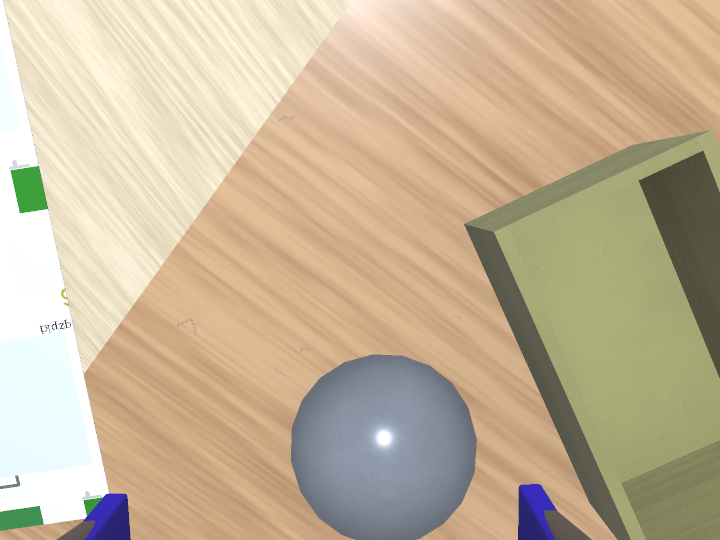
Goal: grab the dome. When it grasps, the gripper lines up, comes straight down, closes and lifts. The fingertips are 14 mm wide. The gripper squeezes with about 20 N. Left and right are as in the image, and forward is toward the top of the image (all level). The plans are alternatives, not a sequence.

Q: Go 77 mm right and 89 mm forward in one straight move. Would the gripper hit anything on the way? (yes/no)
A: no

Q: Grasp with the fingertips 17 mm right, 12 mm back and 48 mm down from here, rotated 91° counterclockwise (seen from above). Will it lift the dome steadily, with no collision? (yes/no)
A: no

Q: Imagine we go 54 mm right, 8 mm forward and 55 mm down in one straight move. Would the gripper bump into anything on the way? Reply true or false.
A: true
